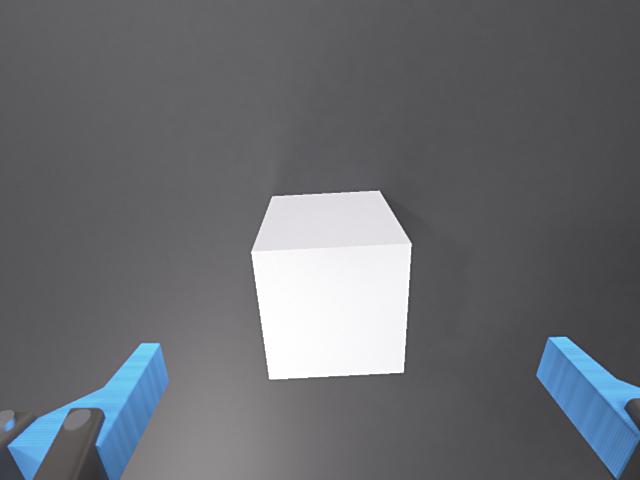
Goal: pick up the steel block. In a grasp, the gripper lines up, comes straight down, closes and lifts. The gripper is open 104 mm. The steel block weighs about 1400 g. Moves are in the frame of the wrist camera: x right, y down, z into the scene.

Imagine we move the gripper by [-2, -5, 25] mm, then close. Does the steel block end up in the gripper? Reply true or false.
false

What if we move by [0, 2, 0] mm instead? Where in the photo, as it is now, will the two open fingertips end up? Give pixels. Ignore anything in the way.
[164, 370] and [542, 363]

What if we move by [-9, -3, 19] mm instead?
[164, 333] and [480, 328]
